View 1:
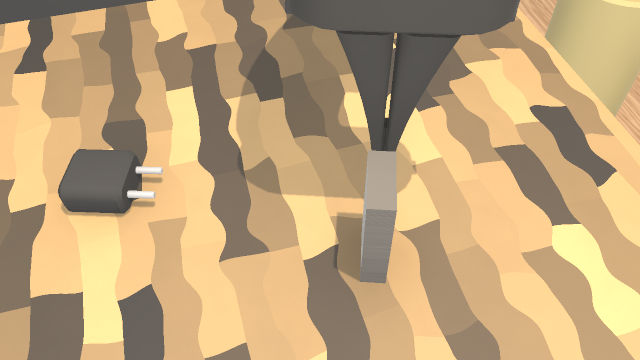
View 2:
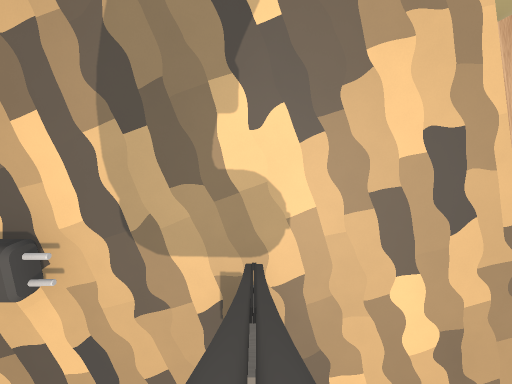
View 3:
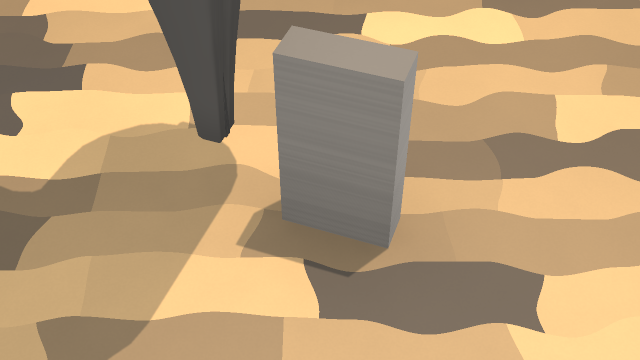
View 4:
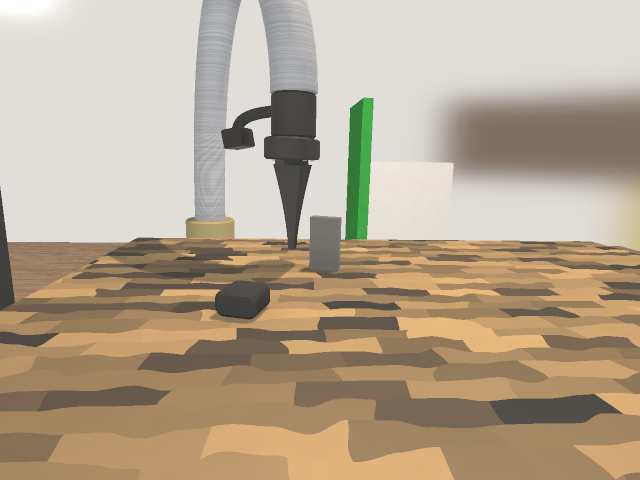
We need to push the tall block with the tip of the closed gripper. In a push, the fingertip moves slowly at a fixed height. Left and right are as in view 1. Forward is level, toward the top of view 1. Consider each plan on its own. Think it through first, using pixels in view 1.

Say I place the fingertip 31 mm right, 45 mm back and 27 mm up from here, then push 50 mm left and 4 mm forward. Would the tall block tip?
Center of mass: [377, 219]
Path: [453, 201] to [352, 196]
The push is 50 mm up, and the edge of the base is 7 mm past the center of mass.
Tipping takes table friction over about 0.1, and most tables have more.
Answer: Yes

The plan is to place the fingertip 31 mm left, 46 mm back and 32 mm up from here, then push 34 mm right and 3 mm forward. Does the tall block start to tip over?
Center of mass: [377, 219]
Path: [328, 197] to [396, 192]
The push is 55 mm up, and the edge of the base is 7 mm past the center of mass.
Tipping takes table friction over about 0.1, and most tables have more.
Answer: Yes.
